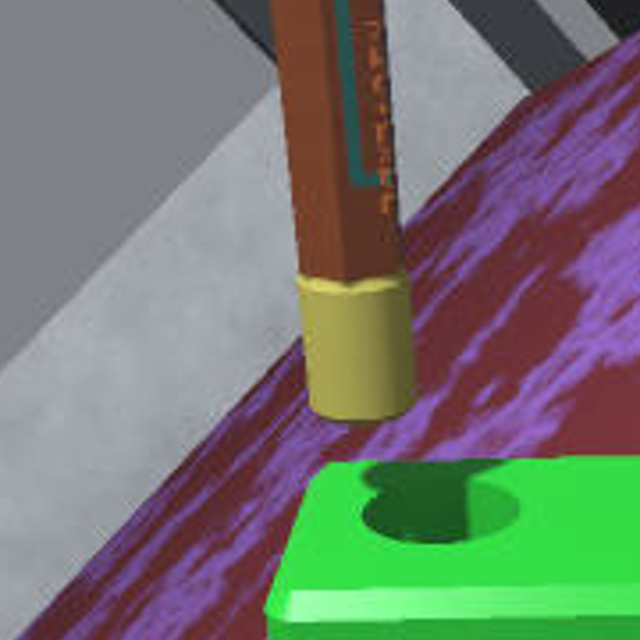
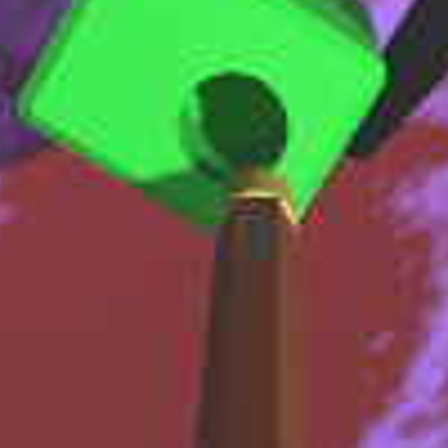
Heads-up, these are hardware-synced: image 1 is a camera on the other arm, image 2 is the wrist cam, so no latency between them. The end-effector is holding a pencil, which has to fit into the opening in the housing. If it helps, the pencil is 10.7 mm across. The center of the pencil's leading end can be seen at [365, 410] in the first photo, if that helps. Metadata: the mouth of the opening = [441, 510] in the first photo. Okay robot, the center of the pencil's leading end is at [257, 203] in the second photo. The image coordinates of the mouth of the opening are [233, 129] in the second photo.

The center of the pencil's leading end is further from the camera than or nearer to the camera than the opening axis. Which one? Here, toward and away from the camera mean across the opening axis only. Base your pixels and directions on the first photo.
Further
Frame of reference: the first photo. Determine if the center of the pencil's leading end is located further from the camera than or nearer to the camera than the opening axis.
Further
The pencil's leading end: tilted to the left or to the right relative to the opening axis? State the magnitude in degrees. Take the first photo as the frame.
0°
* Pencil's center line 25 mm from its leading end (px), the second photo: [256, 253]
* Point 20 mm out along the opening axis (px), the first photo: [428, 314]
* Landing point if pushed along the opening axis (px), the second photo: [258, 188]
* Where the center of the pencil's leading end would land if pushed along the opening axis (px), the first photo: [372, 490]
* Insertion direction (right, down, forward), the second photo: [-0.04, -0.44, 0.90]
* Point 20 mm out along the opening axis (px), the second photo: [230, 162]
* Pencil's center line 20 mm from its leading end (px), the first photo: [347, 208]
